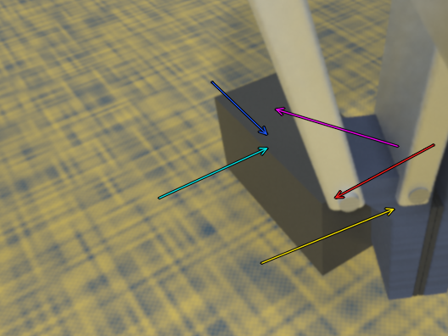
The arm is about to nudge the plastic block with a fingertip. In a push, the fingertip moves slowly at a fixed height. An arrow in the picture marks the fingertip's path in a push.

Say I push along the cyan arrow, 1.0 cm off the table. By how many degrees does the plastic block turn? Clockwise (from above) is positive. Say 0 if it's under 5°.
37
